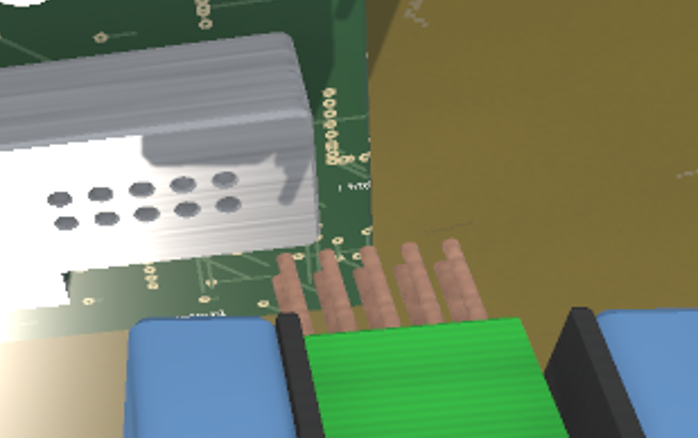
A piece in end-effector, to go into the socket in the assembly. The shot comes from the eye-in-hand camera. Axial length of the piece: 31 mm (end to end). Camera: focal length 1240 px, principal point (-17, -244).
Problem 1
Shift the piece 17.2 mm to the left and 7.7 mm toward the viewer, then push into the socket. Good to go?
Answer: Not yet. Swing the piece's rear end 3.3° to the left and 4.6° toward the viewer, pivoting on its tip. Twist it 9.0° anticlockwise, as seen from its rear end. Then make that move, and push it straight in.
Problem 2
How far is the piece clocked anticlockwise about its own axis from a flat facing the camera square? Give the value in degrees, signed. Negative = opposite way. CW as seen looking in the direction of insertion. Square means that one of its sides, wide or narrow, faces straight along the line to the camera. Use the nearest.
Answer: -17.8
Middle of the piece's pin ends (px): (363, 260)
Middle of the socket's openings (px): (144, 202)
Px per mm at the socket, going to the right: 11.7
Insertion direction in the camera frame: [0.00, -0.58, 0.81]
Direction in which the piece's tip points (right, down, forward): [-0.07, -0.63, 0.77]
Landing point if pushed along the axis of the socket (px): (354, 227)
